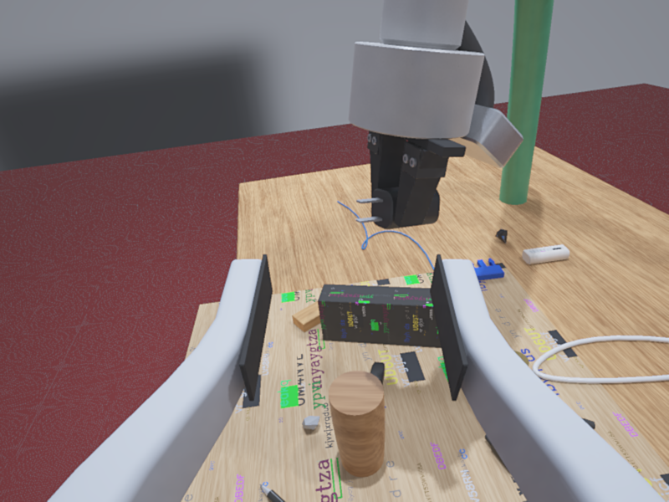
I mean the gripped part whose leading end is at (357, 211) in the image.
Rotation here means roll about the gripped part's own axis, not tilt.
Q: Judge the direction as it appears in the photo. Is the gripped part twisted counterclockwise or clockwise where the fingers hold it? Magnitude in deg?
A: 10.0° counterclockwise
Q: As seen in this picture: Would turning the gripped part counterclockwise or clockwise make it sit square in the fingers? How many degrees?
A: 10.0° clockwise
